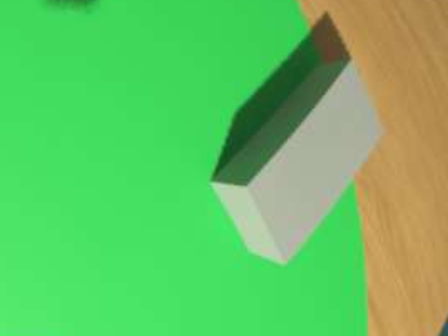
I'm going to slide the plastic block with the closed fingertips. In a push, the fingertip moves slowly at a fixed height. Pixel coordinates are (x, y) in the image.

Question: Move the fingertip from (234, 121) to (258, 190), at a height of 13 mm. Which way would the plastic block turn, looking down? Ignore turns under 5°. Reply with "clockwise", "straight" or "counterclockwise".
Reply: counterclockwise
